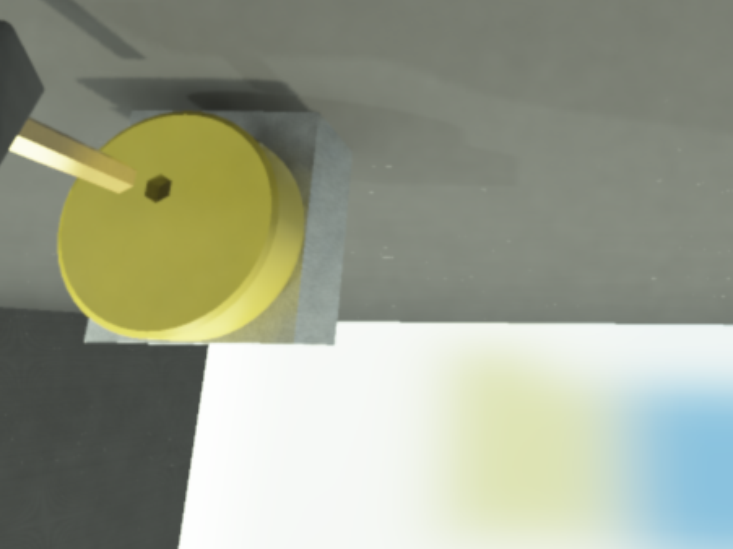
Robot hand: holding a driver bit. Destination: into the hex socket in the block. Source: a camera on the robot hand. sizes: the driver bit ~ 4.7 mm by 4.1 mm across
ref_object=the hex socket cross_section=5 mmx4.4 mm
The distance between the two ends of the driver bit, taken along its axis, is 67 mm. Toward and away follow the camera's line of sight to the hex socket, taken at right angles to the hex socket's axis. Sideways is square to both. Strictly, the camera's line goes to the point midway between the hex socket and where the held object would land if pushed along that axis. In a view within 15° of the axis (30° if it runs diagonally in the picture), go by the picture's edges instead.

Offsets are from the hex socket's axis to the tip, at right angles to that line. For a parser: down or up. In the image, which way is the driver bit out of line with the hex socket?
down
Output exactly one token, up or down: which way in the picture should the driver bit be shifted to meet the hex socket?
up
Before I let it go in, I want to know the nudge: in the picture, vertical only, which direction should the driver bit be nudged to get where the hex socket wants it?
Up
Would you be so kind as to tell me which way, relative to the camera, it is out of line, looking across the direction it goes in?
Away from the camera
